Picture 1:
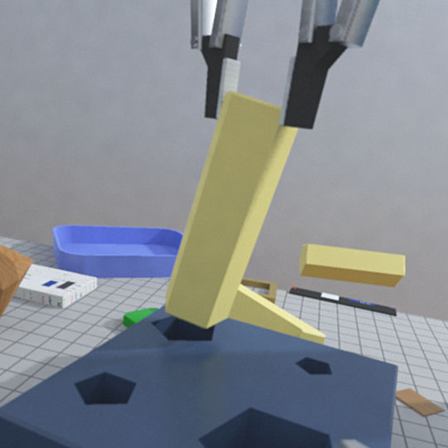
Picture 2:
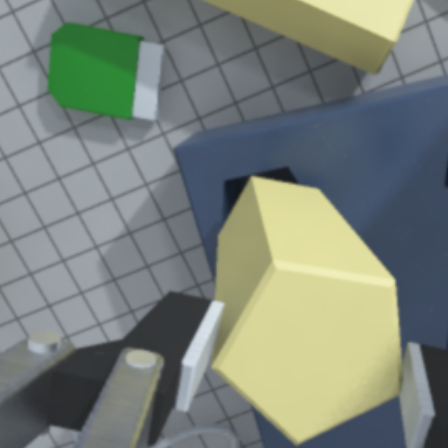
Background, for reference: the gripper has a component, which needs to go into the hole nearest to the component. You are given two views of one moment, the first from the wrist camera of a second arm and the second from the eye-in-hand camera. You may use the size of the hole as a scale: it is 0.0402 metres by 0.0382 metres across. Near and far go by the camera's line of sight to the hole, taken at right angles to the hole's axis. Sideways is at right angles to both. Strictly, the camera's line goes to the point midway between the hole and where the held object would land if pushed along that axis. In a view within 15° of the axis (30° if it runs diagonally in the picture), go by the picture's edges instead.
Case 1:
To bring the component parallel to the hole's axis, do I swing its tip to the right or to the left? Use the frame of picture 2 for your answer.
right

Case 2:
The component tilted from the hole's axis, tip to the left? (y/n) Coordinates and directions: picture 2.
yes

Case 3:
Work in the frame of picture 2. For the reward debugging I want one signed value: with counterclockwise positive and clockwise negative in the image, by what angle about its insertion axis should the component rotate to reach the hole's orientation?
25.6°

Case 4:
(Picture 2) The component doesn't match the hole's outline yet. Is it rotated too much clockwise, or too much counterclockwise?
It's rotated too much clockwise.

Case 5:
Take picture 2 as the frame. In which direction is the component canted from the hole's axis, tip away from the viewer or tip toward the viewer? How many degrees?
away, 7.6 deg

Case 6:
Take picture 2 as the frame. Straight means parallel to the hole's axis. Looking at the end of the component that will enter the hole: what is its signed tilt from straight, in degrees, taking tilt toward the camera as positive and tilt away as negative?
-7.6°

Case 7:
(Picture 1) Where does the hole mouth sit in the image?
(185, 327)

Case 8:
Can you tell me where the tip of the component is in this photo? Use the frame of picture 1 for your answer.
(192, 311)

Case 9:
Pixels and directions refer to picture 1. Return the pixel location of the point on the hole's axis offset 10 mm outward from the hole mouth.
(187, 312)

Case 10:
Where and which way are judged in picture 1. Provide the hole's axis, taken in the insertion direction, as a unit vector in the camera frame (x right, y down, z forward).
[-0.11, 0.91, 0.40]

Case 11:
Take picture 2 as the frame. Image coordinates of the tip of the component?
(275, 227)

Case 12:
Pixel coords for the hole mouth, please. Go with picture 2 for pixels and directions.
(267, 216)

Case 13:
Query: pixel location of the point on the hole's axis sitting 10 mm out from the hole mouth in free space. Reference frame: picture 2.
(264, 223)

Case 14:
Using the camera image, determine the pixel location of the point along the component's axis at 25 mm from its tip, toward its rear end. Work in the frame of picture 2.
(281, 243)

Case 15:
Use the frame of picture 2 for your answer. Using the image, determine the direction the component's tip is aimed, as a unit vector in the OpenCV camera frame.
[-0.16, -0.21, 0.96]

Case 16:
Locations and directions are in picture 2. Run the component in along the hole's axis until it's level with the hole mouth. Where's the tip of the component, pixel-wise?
(279, 217)

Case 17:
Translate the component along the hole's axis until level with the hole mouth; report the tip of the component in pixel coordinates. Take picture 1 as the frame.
(190, 330)
